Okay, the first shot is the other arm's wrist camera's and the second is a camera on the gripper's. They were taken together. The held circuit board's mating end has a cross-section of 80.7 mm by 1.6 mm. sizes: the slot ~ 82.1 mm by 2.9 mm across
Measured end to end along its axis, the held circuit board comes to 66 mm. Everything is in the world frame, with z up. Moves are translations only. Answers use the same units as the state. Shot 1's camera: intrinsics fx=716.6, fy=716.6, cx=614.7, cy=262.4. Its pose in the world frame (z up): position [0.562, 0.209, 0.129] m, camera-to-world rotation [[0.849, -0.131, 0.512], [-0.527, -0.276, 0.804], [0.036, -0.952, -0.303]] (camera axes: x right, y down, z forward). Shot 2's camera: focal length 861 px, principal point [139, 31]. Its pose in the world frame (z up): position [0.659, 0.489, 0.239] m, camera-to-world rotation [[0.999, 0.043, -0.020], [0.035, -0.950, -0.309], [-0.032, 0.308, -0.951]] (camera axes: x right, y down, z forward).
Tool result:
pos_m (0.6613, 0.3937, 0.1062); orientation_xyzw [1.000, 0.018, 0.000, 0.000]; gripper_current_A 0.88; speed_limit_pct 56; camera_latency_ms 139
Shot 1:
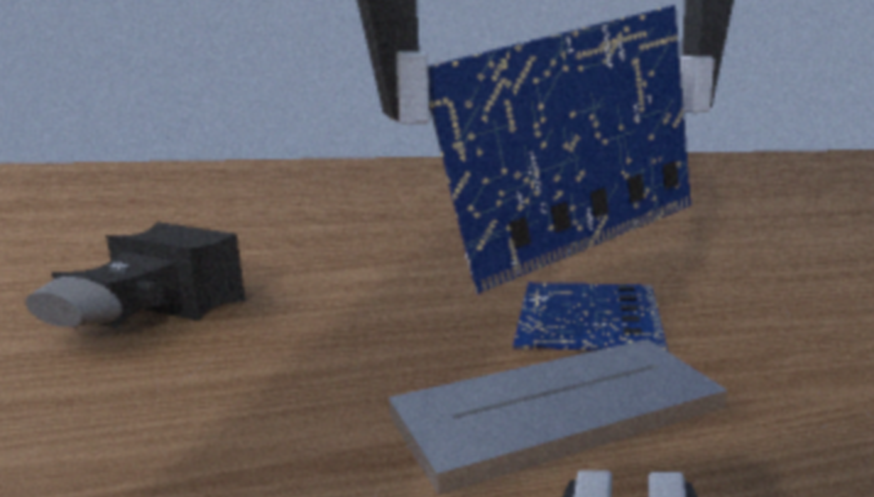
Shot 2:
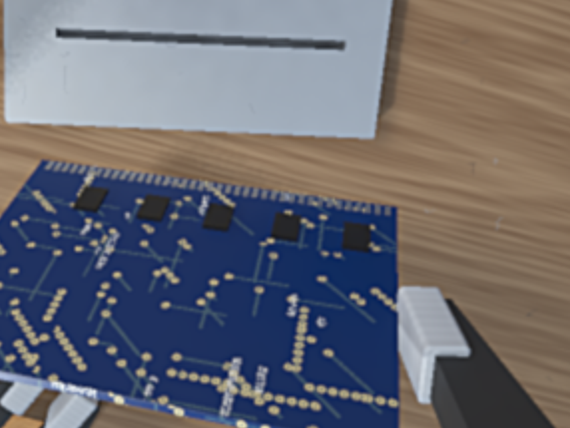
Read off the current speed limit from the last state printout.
56%
